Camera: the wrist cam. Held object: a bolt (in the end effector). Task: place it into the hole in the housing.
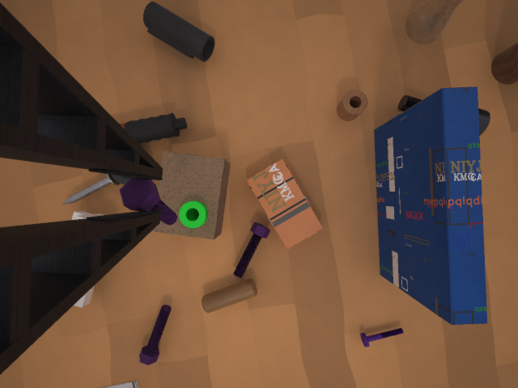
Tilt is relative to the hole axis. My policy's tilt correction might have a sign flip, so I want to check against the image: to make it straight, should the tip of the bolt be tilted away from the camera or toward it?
The tip should be tilted toward the camera.
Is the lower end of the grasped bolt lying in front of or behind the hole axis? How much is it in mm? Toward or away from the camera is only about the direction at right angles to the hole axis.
3.8 mm behind
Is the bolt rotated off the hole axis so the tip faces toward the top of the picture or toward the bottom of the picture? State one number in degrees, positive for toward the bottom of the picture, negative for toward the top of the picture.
18
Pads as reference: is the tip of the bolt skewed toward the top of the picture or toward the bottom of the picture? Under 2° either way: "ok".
Down
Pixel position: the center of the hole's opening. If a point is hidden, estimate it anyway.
(192, 214)
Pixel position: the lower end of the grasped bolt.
(170, 218)
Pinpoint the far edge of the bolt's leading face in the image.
(163, 219)
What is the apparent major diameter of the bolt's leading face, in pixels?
15
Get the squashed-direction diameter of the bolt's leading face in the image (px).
13
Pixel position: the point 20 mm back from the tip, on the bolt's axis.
(157, 208)
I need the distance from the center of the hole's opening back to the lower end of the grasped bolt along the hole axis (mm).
28.7
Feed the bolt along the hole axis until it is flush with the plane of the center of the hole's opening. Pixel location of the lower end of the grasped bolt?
(186, 214)
